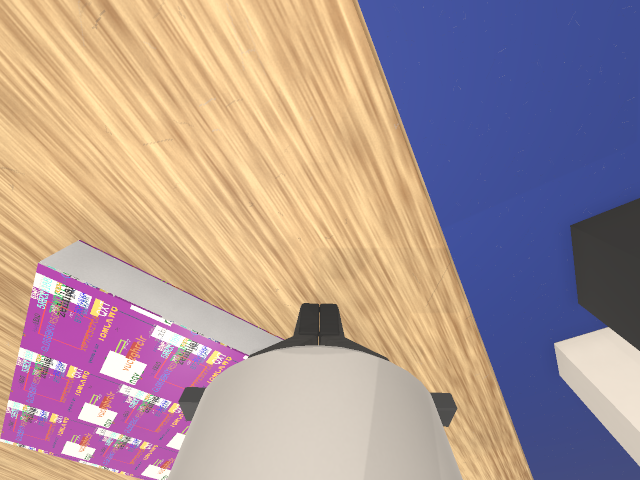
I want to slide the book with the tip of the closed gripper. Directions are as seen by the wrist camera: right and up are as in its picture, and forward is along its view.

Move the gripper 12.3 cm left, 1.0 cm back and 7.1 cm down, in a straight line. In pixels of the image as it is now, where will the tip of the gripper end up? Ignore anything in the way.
[68, 462]

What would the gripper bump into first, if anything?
Nothing
